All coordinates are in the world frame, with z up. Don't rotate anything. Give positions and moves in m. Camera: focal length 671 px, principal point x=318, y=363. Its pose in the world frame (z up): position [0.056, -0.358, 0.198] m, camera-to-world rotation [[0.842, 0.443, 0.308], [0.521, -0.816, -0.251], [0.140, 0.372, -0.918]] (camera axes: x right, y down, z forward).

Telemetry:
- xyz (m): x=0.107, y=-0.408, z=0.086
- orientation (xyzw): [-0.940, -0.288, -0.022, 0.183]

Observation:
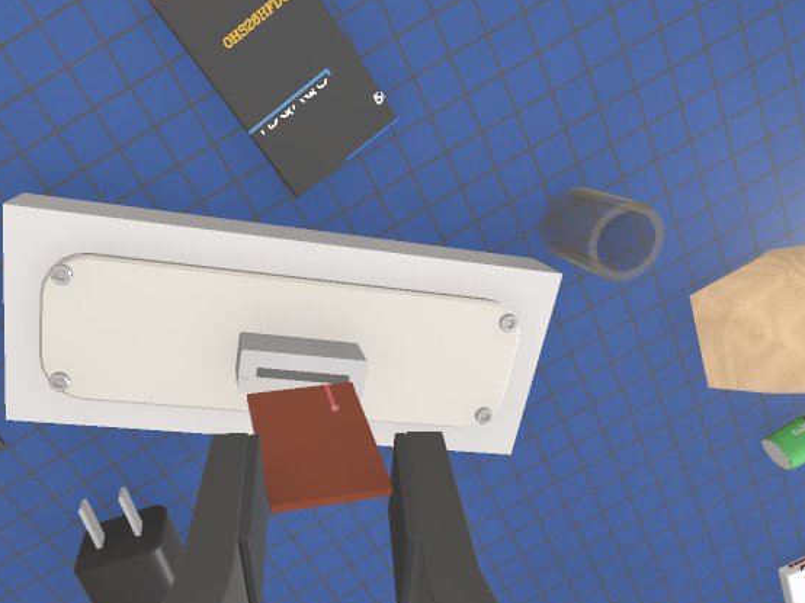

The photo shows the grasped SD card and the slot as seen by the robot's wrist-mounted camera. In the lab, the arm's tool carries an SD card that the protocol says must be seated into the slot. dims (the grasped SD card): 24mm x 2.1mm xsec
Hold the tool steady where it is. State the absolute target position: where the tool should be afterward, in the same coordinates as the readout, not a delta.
x=0.107, y=-0.408, z=0.086
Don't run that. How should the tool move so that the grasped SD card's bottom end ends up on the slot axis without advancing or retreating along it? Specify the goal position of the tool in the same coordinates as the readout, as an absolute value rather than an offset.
x=0.114, y=-0.412, z=0.086
